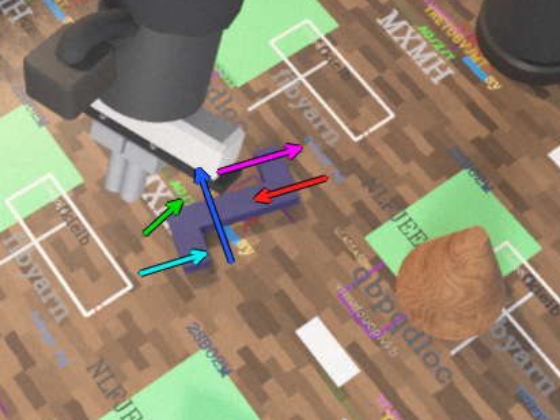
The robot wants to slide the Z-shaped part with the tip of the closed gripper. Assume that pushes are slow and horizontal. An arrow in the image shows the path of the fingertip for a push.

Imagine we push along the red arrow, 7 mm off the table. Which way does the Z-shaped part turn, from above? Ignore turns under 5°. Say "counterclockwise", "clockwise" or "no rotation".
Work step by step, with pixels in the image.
The push goes from (325, 178) to (257, 198).
In the image, it goes mostly left.
The center of mass is at (232, 207).
The push's line passes through the center of mass.
Pushing left, through the center of mass, slides it with almost no turn.
Answer: no rotation
